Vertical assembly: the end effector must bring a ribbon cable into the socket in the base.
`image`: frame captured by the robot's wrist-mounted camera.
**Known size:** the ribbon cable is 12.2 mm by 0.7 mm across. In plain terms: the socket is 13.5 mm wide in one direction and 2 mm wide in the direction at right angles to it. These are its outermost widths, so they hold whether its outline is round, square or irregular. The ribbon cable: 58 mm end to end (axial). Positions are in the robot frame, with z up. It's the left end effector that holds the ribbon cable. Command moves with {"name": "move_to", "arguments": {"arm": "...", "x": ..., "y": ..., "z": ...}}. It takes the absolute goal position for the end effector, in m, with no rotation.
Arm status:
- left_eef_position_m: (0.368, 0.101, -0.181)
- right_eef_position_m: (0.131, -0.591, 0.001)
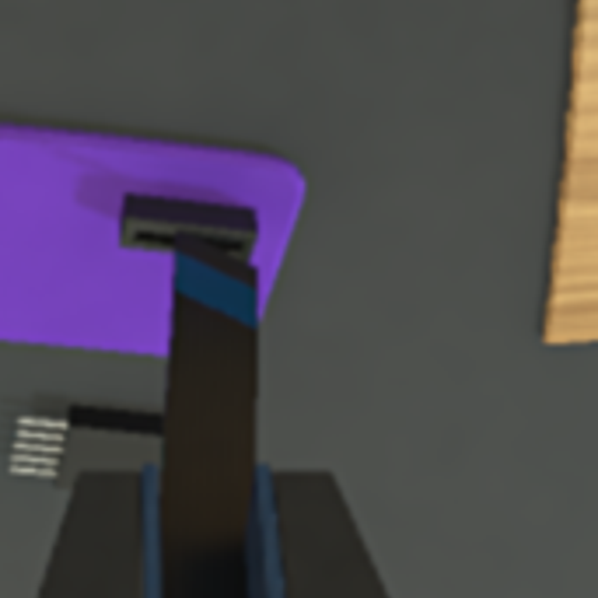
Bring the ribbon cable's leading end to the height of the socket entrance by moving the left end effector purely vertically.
{"name": "move_to", "arguments": {"arm": "left", "x": 0.368, "y": 0.101, "z": -0.181}}
